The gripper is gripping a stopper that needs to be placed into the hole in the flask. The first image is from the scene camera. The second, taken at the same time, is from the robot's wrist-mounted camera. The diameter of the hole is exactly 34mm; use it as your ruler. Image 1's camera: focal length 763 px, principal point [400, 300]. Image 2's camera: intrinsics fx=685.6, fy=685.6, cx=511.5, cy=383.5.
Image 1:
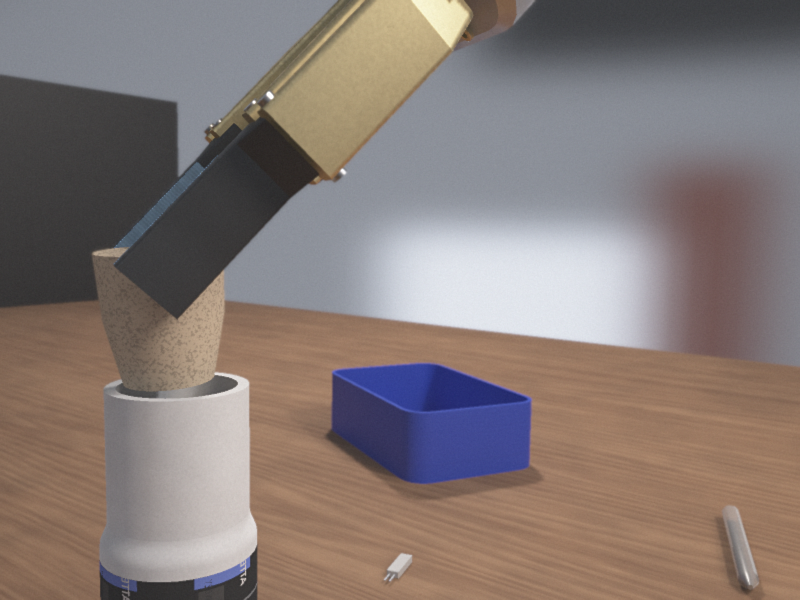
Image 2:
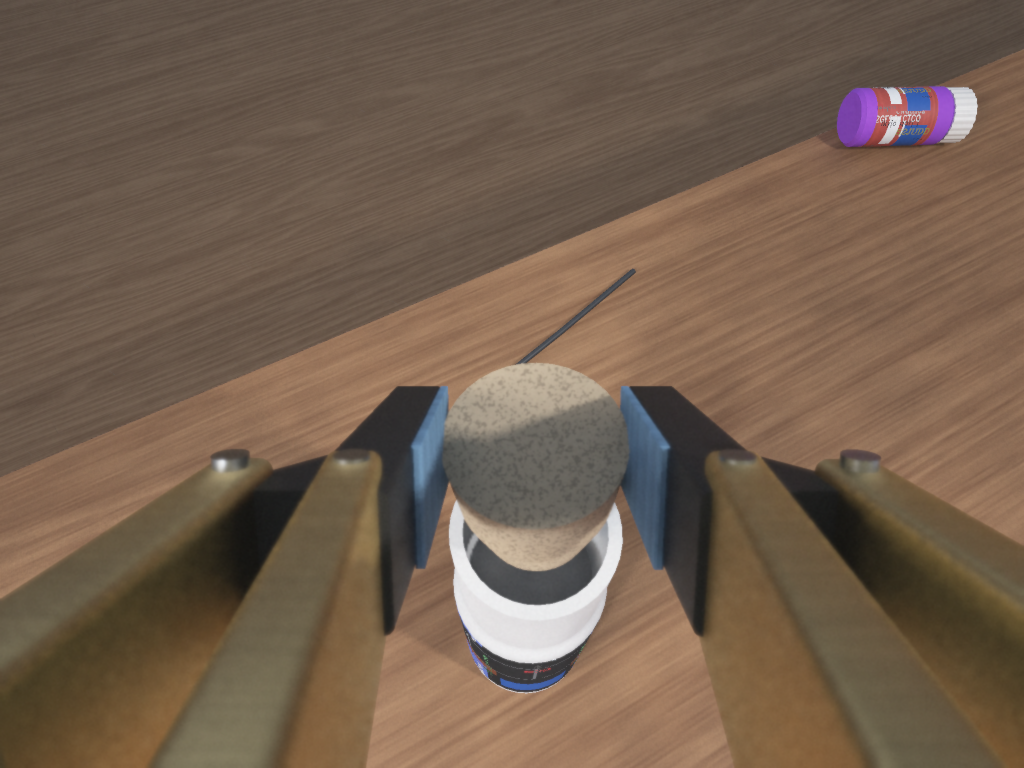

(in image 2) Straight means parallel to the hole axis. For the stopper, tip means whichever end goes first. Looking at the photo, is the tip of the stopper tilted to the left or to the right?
To the right.
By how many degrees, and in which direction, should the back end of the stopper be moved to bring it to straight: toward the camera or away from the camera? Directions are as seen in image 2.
3°, toward the camera
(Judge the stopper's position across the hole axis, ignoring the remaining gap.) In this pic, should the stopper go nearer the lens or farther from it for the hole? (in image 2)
Nearer
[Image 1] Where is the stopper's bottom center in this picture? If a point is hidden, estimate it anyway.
[169, 378]
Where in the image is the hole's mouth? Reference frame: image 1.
[178, 385]
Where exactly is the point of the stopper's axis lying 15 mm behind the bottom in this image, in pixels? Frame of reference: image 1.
[165, 327]
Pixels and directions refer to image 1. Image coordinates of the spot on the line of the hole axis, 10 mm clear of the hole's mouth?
[177, 350]
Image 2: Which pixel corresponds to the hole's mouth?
[535, 530]
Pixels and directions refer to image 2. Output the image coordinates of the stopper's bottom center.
[536, 517]
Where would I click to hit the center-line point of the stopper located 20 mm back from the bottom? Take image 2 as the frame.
[535, 480]
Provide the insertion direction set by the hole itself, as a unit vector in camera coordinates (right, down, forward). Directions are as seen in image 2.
[0.00, 0.50, 0.87]
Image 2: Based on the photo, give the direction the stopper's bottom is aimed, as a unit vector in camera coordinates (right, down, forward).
[0.04, 0.55, 0.83]
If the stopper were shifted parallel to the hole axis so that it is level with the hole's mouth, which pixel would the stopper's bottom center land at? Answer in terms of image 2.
[535, 520]
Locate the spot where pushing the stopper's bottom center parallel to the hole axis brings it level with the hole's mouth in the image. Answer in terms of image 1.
[169, 385]
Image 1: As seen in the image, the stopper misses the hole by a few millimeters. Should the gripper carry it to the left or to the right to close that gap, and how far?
To the right, 2.4 mm
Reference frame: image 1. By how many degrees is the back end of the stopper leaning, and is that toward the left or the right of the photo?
3°, toward the left.
